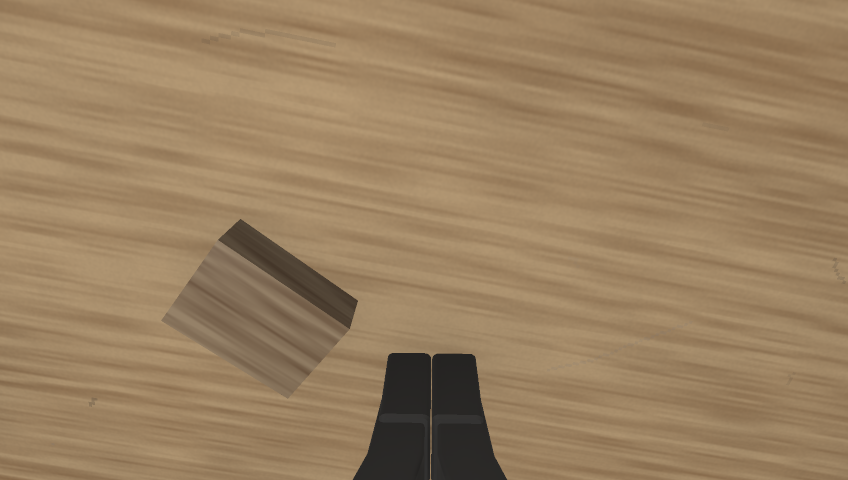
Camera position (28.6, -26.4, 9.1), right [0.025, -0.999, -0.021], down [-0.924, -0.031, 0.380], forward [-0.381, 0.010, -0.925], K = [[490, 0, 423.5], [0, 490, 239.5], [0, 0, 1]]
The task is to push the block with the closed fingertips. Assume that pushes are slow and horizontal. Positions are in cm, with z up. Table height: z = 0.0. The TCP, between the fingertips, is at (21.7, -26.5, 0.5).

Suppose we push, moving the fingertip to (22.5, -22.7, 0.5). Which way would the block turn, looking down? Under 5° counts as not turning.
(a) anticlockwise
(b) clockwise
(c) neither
b
